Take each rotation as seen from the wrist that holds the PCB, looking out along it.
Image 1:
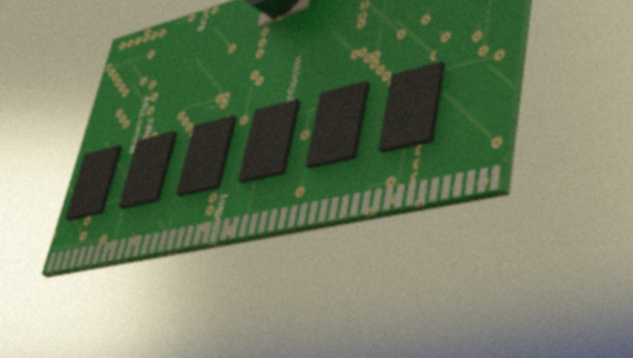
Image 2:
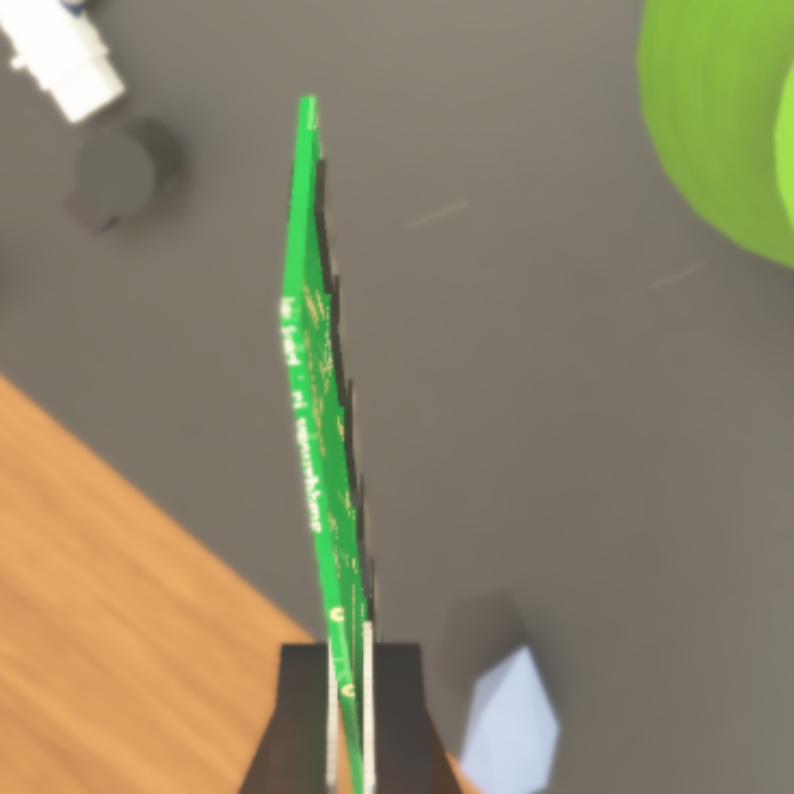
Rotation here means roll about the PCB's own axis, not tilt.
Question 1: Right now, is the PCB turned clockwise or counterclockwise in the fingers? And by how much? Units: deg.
5.8° counterclockwise

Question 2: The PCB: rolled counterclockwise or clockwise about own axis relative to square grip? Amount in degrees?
5.8° counterclockwise
